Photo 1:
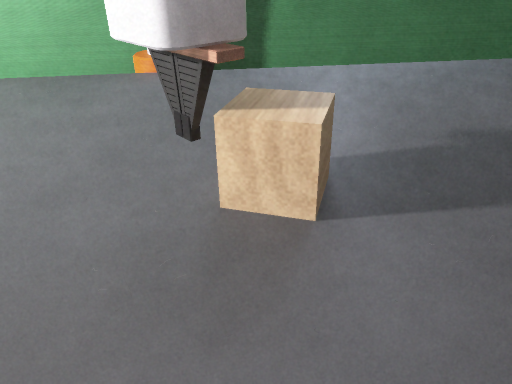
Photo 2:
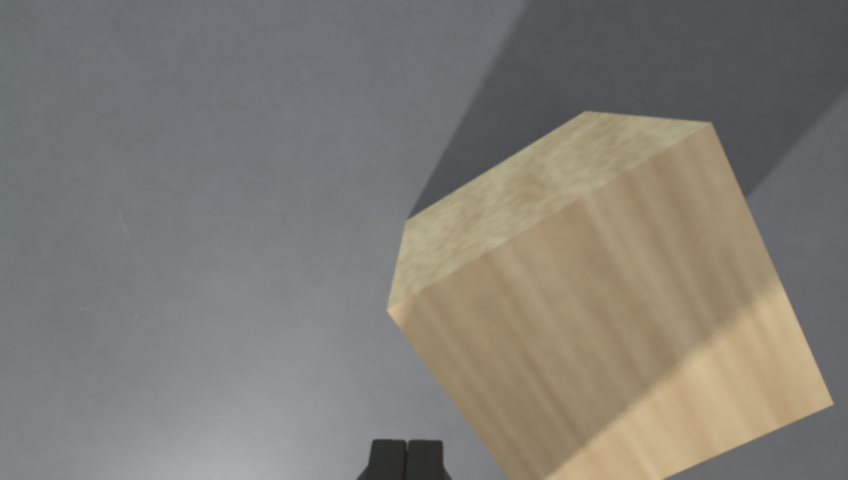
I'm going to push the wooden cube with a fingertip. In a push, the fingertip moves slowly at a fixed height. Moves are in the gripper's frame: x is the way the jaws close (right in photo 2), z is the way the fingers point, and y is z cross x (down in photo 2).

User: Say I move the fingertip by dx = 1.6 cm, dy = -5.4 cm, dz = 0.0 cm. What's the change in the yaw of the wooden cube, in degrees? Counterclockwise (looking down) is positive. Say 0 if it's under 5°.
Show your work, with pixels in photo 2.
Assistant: The push goes from (407, 450) to (473, 259).
In photo 2, it goes mostly up.
The center of mass is at (568, 290). Projected to the push's height, it's at (579, 306).
The push's line passes left of the center of mass.
Pushing up, left of the center of mass, turns it clockwise.
Answer: -30

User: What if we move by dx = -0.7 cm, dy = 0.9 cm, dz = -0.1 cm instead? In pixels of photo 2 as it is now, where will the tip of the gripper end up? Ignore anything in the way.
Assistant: (381, 478)

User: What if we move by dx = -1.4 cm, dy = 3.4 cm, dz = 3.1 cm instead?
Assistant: (374, 463)

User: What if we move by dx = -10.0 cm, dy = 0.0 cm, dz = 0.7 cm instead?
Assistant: (53, 427)

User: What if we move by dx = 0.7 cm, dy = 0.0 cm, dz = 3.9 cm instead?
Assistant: (434, 366)
